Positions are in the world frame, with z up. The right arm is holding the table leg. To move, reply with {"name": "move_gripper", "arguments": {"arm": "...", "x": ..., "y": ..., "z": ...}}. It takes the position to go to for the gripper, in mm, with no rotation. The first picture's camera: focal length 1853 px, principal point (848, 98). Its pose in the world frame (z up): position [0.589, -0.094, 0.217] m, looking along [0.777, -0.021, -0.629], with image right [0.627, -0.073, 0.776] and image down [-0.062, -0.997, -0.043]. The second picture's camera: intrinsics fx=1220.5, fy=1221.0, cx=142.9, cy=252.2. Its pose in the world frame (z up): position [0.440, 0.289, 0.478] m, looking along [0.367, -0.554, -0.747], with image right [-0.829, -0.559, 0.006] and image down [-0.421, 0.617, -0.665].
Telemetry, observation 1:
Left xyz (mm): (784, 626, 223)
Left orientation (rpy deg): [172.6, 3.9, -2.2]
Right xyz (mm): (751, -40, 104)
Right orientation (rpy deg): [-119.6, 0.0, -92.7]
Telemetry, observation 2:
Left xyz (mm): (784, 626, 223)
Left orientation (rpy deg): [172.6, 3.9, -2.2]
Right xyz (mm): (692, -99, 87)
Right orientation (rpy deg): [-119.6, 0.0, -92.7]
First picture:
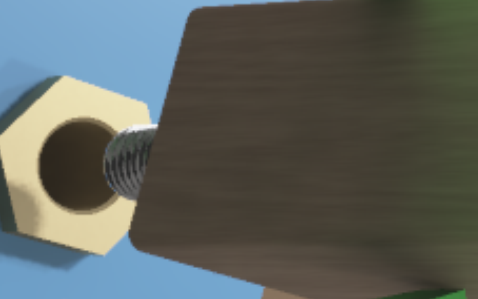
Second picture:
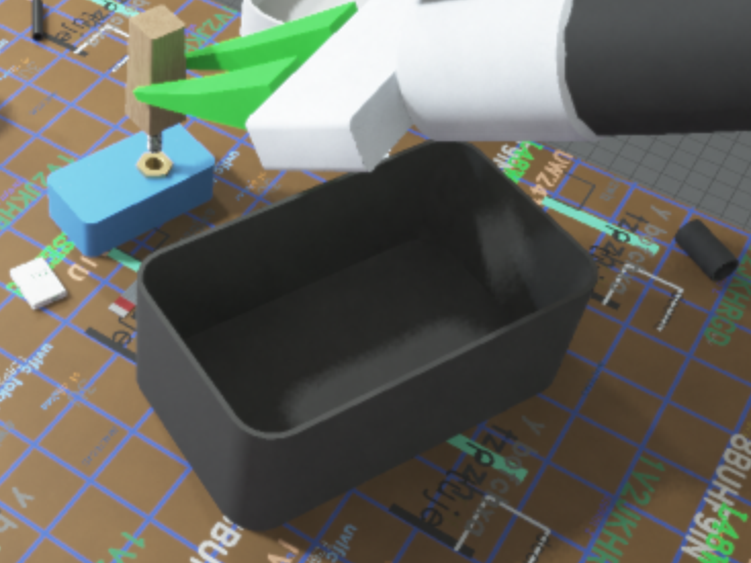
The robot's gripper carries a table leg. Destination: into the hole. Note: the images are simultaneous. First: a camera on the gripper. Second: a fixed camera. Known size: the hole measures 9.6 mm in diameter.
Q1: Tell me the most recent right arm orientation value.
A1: [-119.6, 0.0, -92.7]
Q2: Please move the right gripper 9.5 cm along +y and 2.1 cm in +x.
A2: {"name": "move_gripper", "arguments": {"arm": "right", "x": 713, "y": -4, "z": 87}}
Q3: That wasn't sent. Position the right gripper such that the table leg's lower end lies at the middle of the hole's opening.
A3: {"name": "move_gripper", "arguments": {"arm": "right", "x": 692, "y": -99, "z": 76}}
